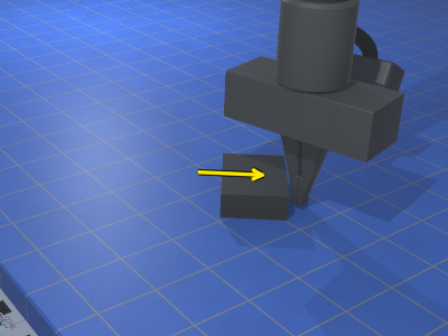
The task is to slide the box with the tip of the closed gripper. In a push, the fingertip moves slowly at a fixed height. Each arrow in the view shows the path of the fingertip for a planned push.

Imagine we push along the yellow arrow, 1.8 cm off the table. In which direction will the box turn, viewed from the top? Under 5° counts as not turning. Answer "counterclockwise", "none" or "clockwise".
clockwise
